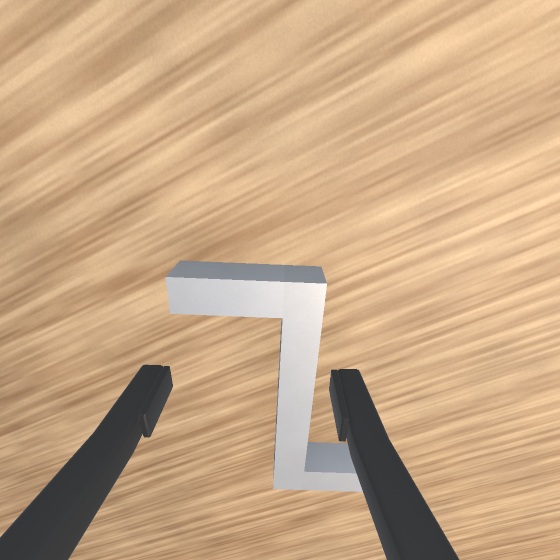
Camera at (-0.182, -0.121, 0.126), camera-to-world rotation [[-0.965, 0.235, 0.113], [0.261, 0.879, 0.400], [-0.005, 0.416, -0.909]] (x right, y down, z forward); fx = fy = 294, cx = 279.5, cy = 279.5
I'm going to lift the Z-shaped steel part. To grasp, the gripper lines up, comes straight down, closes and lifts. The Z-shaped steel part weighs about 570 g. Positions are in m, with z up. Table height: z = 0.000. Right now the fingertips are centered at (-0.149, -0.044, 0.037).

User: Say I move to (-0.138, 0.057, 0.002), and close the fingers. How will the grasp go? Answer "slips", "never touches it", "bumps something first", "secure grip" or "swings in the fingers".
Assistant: bumps something first
